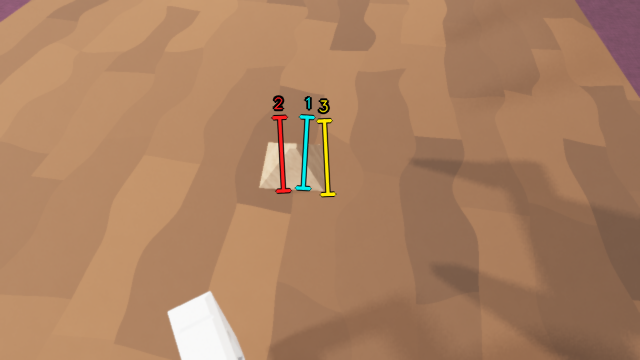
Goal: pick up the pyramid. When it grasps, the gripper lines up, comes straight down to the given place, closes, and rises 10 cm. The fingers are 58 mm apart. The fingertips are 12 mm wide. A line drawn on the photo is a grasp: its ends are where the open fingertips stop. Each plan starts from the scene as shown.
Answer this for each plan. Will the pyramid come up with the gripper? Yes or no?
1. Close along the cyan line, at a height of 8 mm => No
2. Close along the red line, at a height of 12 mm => No
